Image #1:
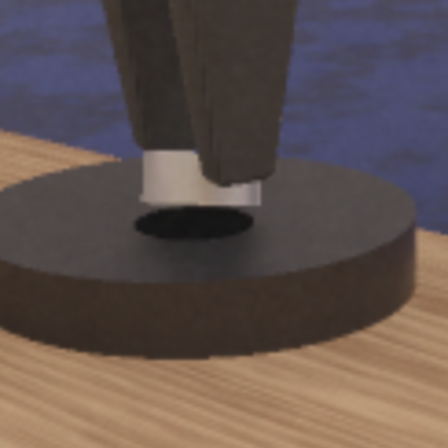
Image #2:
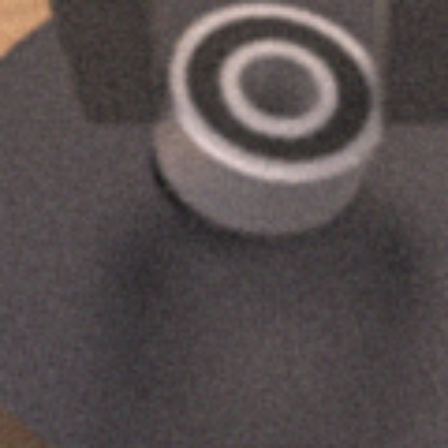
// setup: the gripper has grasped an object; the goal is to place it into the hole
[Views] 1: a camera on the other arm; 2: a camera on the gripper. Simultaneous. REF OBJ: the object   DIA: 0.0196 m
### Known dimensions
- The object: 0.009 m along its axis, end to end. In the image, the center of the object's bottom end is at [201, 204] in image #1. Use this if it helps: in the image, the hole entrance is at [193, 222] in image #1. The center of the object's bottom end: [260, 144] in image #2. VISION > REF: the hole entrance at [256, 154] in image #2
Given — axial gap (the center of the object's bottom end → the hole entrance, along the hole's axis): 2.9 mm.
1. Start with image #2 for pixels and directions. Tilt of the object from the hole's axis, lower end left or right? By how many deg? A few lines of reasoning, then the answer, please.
Lower end at [260, 144]
10 mm back along its center line: [282, 76]
If it were straight, that would be at [258, 59]
The difference has a component of 23.7 px right
At about 11.54 px/mm, that's 23.7 / 11.54 = 2.1 mm
Its rear end leans asin(2.1 / 10) = 12° that way, so its lower end points left
Final answer: Left, 12°

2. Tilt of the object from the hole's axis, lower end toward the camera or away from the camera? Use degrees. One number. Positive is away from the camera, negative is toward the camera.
11

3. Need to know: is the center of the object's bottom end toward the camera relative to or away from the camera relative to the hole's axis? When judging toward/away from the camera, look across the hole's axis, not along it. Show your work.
Image #2: lower end at [260, 144], hole at [256, 154]
Image #1: lower end at [201, 204], hole at [193, 222]
Let g be the gap along the axis, d the offset away from image #2's camera, and s the offset to the right in image #2
s ≈ 0.4 mm
In image #2 it looks 0.9 mm out along the axis: 0.74 g + 0.68 d = 0.9
In image #1 it looks 3.1 mm out along the axis: 0.96 g - 0.14 d + 0.26 s = 3.1
Solving: g = 2.9 mm, d = -1.8 mm
Final answer: Toward

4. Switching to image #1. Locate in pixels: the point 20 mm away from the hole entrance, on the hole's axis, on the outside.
[188, 106]

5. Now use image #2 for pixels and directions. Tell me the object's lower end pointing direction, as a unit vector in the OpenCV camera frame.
[-0.21, 0.61, 0.76]

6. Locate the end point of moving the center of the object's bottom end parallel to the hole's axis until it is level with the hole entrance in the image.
[260, 167]

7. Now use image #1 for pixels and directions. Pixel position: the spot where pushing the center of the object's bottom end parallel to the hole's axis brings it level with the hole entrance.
[201, 220]
